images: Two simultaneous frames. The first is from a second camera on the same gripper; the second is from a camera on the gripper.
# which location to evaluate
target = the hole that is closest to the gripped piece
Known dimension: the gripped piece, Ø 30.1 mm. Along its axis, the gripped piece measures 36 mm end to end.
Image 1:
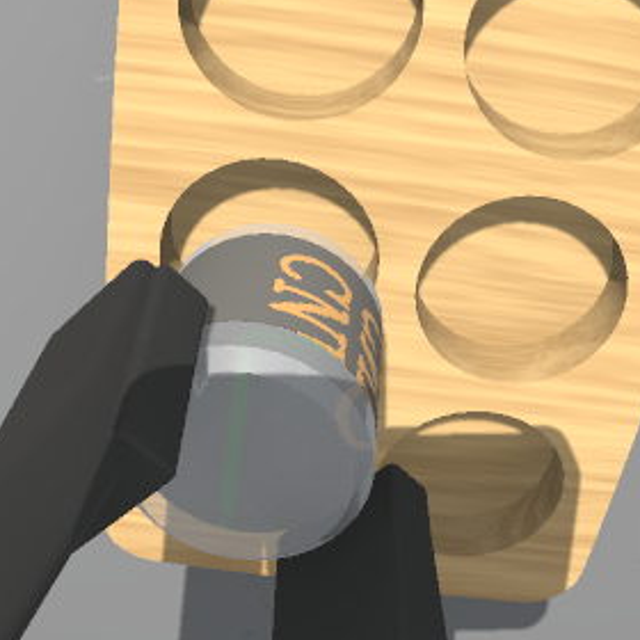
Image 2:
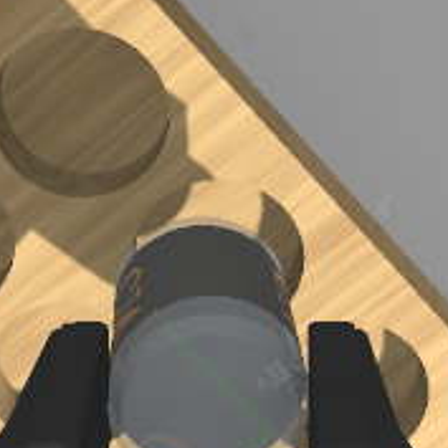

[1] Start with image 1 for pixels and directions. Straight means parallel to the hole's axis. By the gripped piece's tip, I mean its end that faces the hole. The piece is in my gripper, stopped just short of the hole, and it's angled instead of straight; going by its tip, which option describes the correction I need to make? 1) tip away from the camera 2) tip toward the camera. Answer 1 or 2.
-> 2

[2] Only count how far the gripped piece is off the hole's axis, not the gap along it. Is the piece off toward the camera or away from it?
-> away

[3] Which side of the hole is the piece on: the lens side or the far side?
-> the far side

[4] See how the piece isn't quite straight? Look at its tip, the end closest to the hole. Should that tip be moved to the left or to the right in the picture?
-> Left

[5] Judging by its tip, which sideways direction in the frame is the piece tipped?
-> Right

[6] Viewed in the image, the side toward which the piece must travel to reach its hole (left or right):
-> Left

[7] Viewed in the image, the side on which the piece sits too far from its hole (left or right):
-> Right

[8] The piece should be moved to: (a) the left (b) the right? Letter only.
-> a
